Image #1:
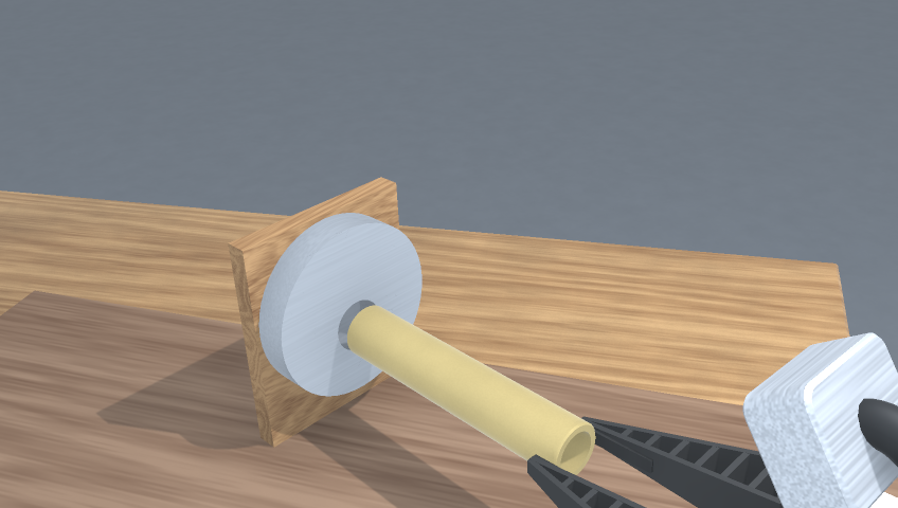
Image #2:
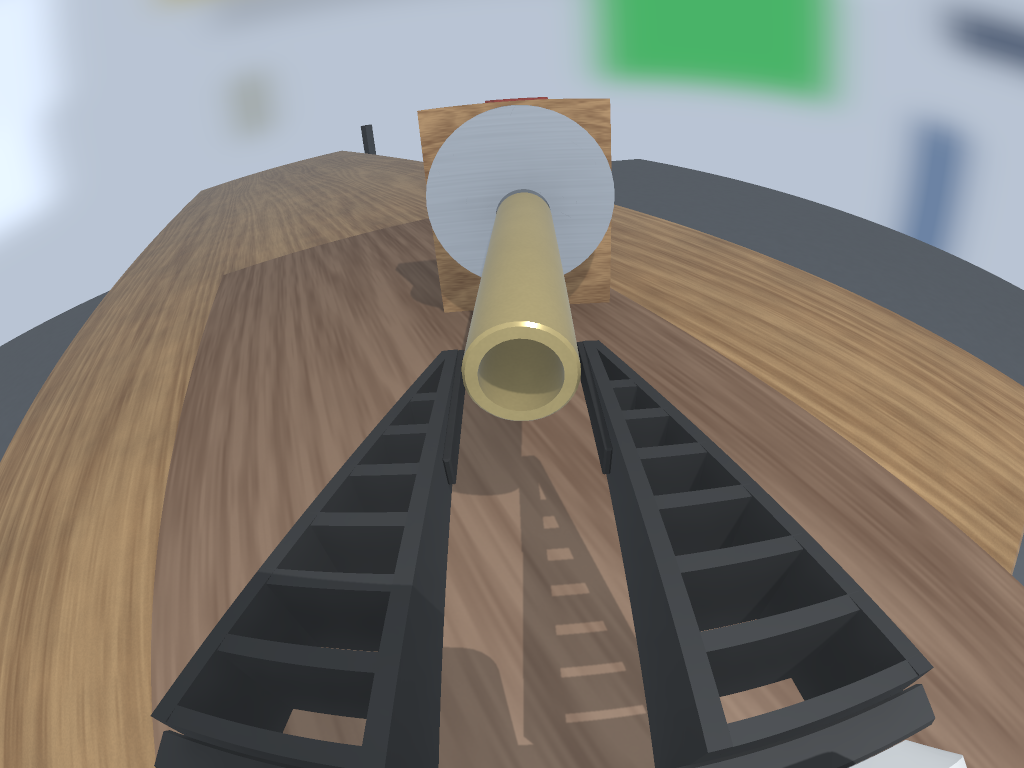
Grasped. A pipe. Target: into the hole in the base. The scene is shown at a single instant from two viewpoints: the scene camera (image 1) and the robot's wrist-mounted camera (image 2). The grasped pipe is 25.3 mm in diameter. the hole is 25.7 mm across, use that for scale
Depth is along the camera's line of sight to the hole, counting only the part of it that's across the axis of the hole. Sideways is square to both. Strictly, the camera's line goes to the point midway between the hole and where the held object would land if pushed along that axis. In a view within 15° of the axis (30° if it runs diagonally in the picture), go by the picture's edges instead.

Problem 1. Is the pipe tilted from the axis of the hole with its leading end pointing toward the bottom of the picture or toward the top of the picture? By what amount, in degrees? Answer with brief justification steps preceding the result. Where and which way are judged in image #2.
Leading end at [523, 219]
50 mm back along its center line: [523, 255]
If it were straight, that would be at [528, 254]
The difference has a component of 0.2 px toward the bottom of the picture
At about 2.65 px/mm, that's 0.2 / 2.65 = 0.1 mm
Its tail end leans asin(0.1 / 50) = 0° that way
So: 0°
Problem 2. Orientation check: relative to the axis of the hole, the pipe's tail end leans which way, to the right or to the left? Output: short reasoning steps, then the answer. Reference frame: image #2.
Leading end at [523, 219]
50 mm back along its center line: [523, 255]
If it were straight, that would be at [528, 254]
The difference has a component of 5.1 px to the left
At about 2.83 px/mm, that's 5.1 / 2.83 = 1.8 mm
Its tail end leans asin(1.8 / 50) = 2° that way, so its leading end points to the right
So: left
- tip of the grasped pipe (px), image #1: [368, 330]
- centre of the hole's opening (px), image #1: [358, 325]
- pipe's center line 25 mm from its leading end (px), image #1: [402, 350]
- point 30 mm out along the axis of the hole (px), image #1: [401, 348]
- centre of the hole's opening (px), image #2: [523, 215]
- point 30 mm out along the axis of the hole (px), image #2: [525, 233]
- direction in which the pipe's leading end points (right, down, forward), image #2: [0.03, -0.57, 0.82]
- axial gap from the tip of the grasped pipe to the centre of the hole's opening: 6.8 mm
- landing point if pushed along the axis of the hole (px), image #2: [523, 215]
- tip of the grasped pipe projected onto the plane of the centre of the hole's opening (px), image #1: [358, 325]
